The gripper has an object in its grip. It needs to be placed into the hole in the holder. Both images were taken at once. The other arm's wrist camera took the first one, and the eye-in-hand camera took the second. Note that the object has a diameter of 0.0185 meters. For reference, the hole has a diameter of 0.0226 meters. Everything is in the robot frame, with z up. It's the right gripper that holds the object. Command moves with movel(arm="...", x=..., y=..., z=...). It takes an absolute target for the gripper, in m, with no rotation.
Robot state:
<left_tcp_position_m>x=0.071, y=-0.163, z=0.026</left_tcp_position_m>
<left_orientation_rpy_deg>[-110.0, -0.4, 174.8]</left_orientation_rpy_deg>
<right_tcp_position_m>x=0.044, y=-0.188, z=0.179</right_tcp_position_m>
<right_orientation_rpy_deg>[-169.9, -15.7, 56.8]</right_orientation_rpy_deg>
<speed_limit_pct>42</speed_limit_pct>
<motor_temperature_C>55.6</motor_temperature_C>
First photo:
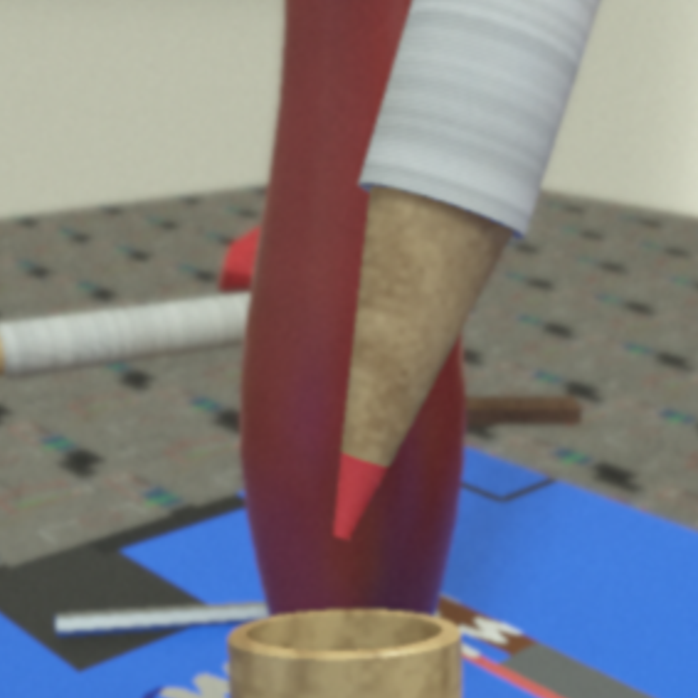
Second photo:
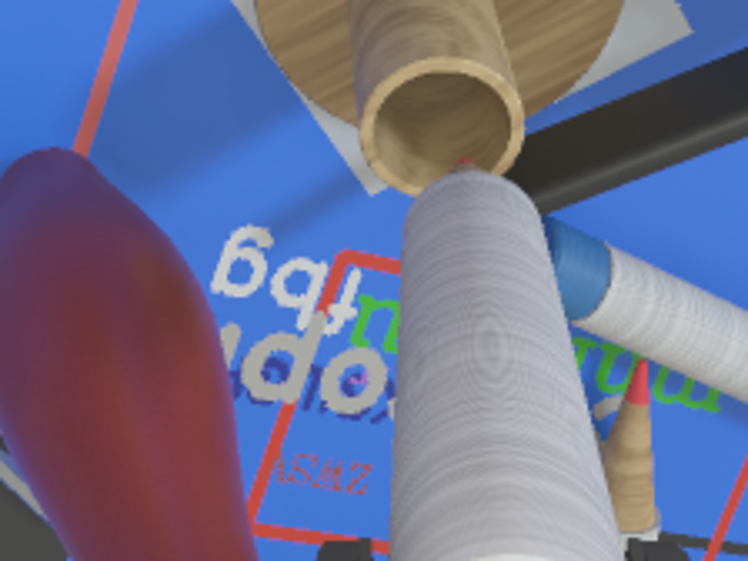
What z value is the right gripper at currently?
0.179
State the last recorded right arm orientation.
[-169.9, -15.7, 56.8]
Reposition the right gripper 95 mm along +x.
movel(arm="right", x=0.139, y=-0.188, z=0.179)
